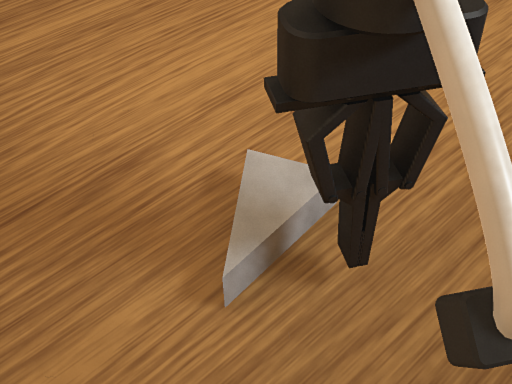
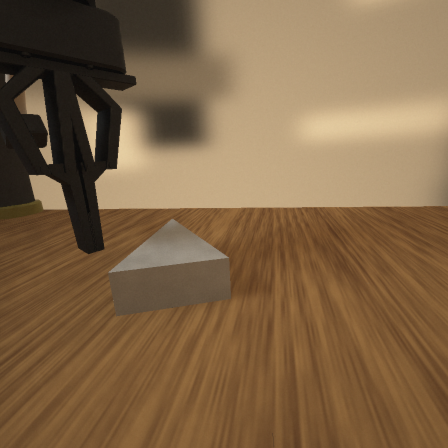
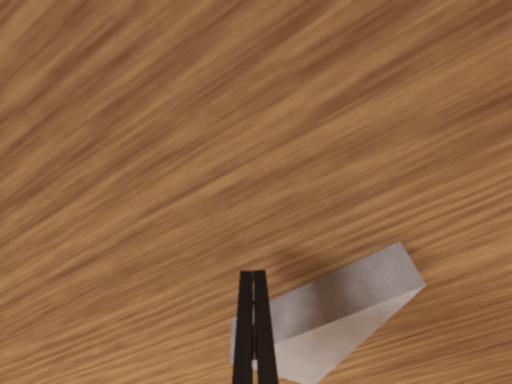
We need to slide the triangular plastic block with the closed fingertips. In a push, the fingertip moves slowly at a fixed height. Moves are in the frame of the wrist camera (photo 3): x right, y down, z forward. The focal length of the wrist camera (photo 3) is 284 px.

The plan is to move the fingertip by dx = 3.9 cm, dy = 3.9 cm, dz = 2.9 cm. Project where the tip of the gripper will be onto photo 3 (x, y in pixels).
(320, 335)

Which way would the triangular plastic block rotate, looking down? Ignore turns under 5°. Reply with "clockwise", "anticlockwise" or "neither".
clockwise

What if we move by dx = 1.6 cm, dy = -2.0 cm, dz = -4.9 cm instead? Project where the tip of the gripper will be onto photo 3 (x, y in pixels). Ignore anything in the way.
(304, 270)

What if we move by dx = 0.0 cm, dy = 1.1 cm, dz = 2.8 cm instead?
(253, 287)

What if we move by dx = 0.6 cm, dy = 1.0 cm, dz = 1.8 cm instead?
(264, 291)

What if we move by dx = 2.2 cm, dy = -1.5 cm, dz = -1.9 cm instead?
(305, 263)

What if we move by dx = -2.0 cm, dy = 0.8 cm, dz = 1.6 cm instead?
(216, 290)
